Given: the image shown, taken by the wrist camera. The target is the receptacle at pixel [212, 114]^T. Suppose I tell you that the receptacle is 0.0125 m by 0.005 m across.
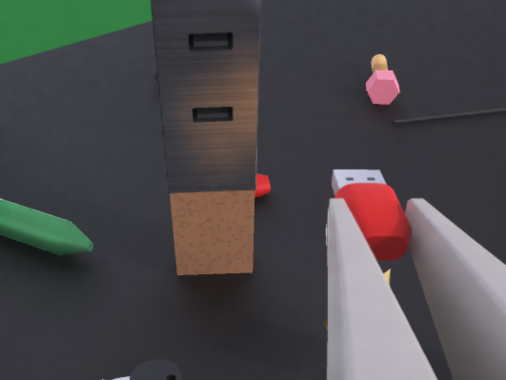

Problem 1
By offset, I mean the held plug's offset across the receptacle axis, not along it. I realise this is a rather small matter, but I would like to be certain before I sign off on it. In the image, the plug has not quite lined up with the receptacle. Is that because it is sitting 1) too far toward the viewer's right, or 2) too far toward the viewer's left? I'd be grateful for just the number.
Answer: 1

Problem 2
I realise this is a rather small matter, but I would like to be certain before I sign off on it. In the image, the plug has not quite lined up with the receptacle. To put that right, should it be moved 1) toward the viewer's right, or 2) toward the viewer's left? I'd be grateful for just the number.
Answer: 2

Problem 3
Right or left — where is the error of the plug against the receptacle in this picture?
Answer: Right

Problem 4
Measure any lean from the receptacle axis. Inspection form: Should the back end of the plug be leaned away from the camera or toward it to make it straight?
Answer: The back end should be leaned 10.2° away from the camera.
